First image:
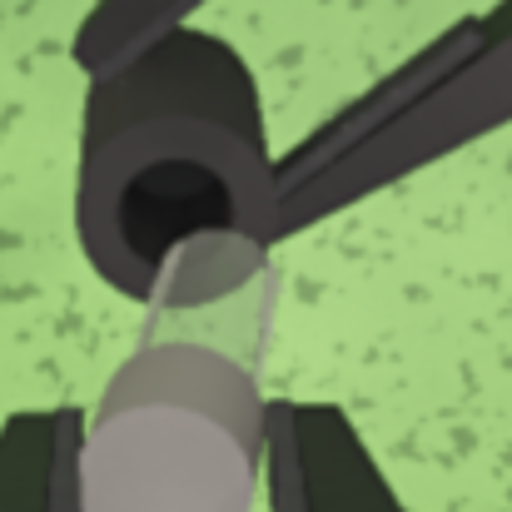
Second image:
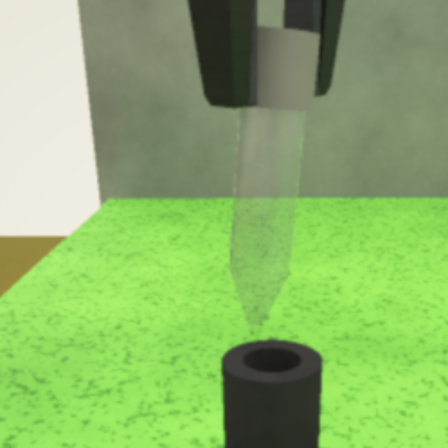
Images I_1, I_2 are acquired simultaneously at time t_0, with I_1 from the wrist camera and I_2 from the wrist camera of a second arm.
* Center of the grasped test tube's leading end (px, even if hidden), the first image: (229, 248)
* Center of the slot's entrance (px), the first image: (176, 215)
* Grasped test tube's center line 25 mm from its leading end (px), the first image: (202, 348)
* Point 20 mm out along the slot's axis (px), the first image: (178, 286)
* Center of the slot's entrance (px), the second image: (272, 359)
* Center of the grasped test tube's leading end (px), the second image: (255, 323)
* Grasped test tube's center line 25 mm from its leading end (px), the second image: (265, 192)
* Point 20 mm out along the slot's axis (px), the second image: (272, 266)
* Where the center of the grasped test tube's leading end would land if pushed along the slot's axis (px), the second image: (255, 367)
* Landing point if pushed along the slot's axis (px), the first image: (226, 214)
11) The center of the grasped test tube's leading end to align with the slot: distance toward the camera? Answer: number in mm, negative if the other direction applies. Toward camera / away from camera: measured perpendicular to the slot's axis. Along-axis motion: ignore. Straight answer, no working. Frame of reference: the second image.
-4
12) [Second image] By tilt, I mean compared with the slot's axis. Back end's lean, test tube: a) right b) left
a
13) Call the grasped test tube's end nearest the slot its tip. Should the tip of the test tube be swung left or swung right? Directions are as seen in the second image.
It should be swung right.
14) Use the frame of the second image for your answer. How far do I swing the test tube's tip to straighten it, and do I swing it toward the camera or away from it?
6°, away from the camera
